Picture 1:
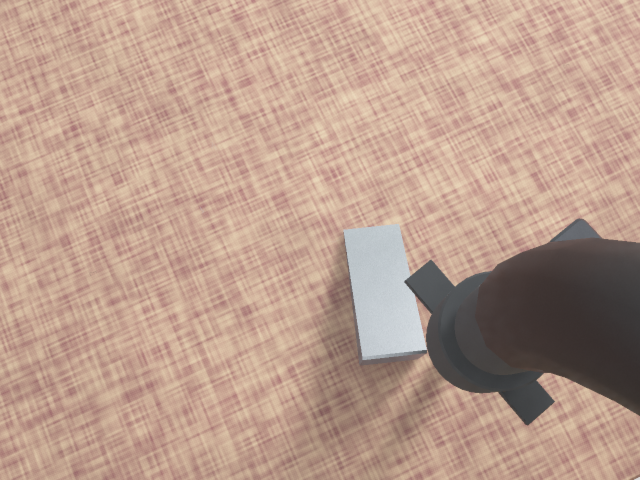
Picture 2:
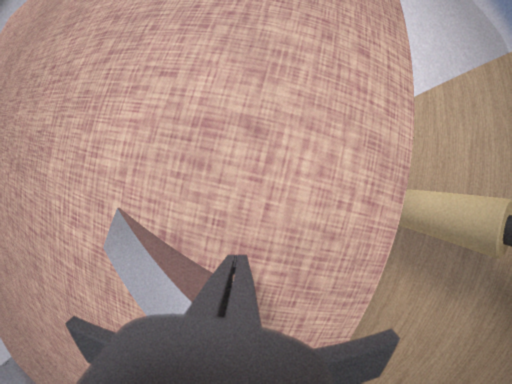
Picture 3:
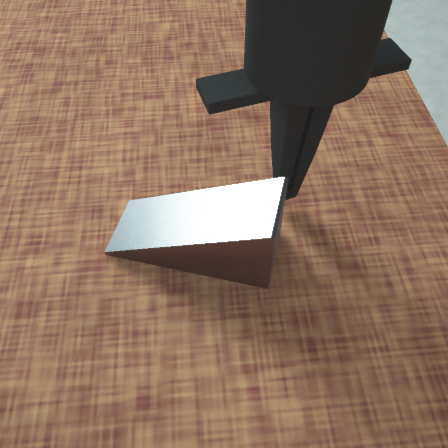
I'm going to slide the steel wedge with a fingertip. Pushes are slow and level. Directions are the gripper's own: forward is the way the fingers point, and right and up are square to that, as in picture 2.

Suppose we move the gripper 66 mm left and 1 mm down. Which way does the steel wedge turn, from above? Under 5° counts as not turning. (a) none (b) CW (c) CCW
c

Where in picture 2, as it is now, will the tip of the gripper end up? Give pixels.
[145, 253]

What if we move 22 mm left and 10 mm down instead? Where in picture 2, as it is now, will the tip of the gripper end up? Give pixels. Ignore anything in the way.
[204, 270]
